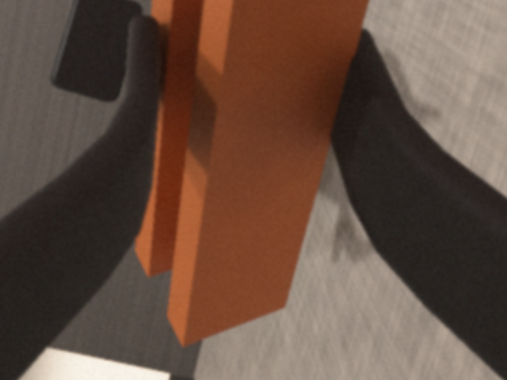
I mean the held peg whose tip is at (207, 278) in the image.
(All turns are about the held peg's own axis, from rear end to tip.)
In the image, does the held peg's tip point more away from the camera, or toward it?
away

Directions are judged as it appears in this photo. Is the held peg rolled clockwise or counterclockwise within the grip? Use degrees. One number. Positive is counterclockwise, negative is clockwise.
25

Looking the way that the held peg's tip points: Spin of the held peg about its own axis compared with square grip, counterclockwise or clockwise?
counterclockwise
